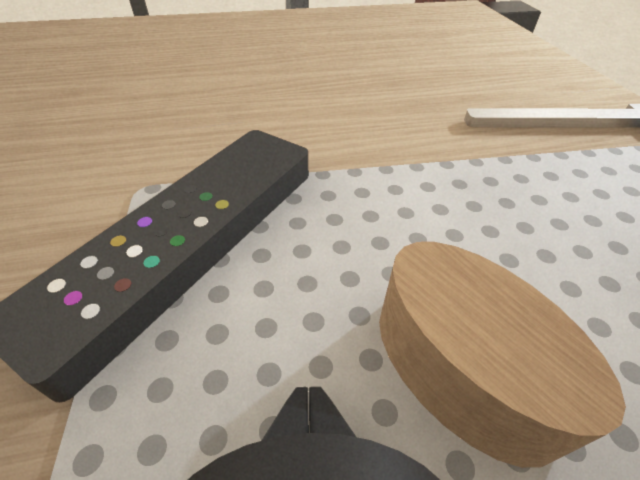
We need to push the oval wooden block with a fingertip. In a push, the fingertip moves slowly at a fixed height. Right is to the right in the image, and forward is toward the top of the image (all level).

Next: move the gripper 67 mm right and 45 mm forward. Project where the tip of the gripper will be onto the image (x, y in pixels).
(451, 298)

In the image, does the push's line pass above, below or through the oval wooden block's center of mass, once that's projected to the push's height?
Above it

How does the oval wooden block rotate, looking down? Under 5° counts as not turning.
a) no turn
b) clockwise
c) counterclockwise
b

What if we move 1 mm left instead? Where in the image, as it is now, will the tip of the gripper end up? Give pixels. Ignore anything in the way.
(305, 392)

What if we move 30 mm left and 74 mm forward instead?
(255, 249)

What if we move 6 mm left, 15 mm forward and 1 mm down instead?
(294, 358)
